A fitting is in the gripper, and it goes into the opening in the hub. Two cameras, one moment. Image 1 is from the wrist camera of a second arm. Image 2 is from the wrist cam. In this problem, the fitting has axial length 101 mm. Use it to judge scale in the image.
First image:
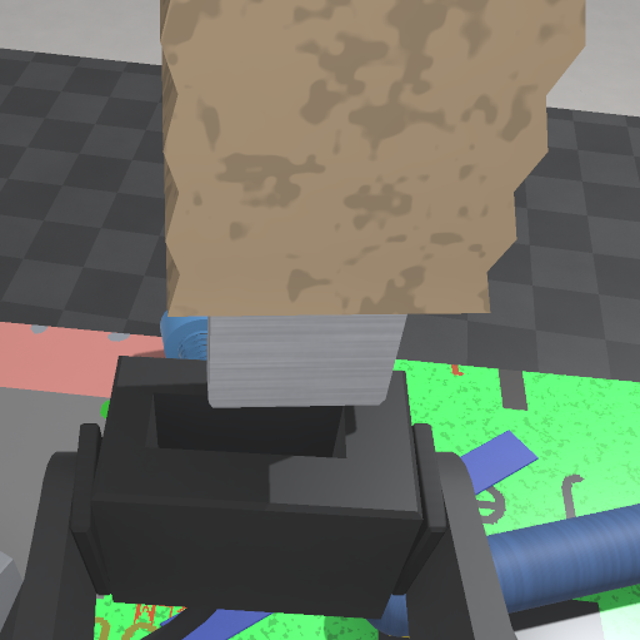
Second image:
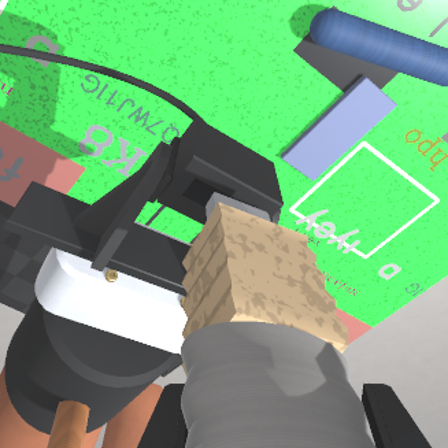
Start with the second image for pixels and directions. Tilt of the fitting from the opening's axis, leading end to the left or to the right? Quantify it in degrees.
4.1 degrees left
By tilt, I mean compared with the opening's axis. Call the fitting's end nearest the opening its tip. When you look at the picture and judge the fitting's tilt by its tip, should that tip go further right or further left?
The tip should go further right.
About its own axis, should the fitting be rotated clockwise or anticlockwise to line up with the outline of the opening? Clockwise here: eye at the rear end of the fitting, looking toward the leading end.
clockwise
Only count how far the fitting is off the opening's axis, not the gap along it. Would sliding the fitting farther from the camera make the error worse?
Yes
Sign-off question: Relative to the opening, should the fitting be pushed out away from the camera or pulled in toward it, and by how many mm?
In toward the camera, 1 mm
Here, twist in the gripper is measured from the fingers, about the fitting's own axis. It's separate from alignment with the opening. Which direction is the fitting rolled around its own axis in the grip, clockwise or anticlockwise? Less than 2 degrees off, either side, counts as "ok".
clockwise
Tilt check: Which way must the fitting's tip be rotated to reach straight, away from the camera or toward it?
The tip must be rotated 4.3° toward the camera.
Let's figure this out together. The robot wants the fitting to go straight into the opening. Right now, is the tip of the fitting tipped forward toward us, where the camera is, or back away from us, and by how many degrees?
Back away from us, 4.3 degrees.
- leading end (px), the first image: (293,390)
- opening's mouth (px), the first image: (246,424)
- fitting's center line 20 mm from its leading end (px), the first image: (312,250)
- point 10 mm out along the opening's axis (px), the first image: (250,369)
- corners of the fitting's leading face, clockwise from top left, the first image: (210,377), (370,374), (379,404), (212,407)
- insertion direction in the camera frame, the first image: [-0.01, 0.60, 0.80]
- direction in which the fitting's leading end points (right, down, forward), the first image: [-0.03, 0.68, 0.73]
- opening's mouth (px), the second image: (218,202)
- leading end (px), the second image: (237,208)
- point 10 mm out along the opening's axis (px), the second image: (218,221)
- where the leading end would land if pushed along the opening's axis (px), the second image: (236,202)
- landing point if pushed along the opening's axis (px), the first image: (291,406)
